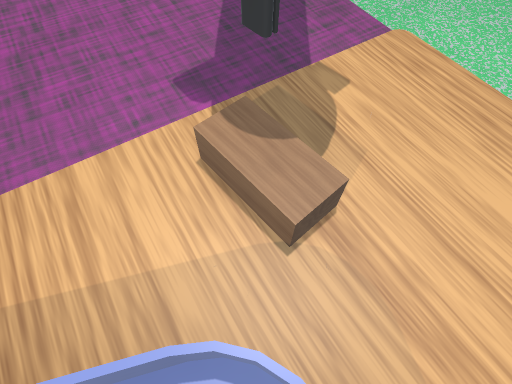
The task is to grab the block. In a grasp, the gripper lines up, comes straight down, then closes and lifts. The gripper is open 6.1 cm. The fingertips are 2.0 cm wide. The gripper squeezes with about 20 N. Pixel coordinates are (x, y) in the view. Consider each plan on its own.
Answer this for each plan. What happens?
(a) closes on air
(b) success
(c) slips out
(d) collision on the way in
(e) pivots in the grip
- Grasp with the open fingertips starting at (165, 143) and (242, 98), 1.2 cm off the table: a
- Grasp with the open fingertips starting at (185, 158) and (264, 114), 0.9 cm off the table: b
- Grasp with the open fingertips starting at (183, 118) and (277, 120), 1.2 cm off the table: c
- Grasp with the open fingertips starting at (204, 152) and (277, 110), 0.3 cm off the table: d
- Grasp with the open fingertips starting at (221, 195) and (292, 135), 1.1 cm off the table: b
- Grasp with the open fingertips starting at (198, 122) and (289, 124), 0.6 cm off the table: c
